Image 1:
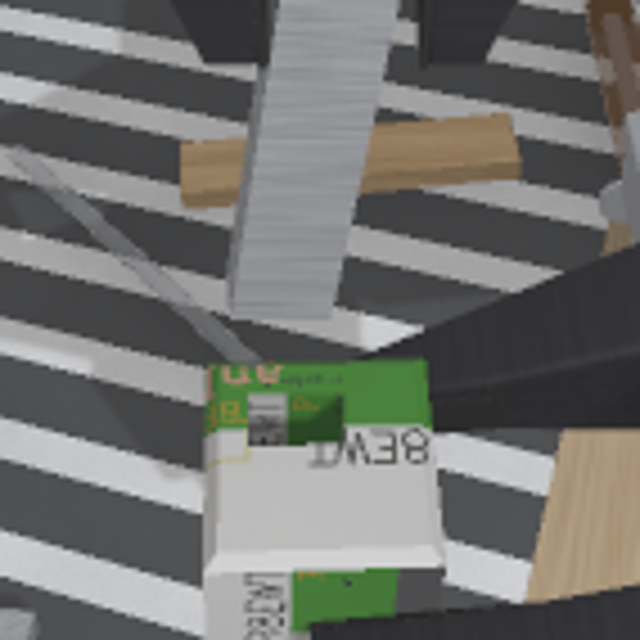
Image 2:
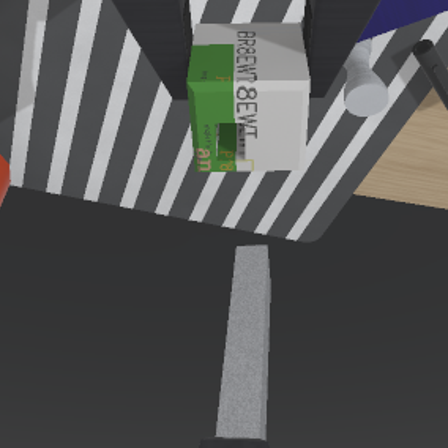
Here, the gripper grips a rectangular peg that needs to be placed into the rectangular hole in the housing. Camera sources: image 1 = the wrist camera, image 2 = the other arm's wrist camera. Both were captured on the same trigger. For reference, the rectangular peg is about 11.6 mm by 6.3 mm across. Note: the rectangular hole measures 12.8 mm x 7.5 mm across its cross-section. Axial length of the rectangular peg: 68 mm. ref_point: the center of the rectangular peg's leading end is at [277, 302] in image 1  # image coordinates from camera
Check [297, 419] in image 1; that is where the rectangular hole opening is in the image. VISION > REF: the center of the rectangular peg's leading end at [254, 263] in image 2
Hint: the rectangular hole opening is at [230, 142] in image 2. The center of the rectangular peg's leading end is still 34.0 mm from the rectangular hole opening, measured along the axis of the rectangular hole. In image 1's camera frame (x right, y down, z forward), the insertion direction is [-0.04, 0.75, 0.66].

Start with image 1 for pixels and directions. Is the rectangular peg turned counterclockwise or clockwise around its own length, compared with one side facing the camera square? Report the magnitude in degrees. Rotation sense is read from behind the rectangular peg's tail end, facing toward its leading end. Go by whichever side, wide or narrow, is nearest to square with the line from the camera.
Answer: 13° counterclockwise

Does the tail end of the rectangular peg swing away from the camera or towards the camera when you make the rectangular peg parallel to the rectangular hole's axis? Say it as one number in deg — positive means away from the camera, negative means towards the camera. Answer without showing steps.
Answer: -4

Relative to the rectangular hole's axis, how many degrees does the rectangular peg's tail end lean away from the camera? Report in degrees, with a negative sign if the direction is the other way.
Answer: +4

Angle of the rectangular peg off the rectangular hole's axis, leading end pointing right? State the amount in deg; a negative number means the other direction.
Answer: -6

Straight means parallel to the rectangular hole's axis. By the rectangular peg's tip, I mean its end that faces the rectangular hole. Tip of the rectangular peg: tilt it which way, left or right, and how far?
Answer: 6° to the right
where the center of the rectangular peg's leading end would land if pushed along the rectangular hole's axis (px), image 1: [274, 457]
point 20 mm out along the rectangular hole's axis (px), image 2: [228, 201]

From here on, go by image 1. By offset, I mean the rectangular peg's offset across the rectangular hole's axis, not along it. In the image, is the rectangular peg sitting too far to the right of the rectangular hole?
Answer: No

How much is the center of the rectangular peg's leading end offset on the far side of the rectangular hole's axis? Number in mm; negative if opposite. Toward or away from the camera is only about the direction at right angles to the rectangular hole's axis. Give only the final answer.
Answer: -5.6
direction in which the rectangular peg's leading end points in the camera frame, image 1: [-0.14, 0.79, 0.60]
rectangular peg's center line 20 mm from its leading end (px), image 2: [248, 352]
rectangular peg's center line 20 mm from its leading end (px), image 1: [299, 181]
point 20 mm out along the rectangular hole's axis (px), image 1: [300, 331]
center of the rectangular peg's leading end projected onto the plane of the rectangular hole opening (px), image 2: [251, 150]

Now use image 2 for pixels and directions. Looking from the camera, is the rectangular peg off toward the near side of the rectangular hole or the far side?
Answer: Far side

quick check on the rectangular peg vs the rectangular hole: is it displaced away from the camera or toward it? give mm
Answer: away from the camera, 3.0 mm
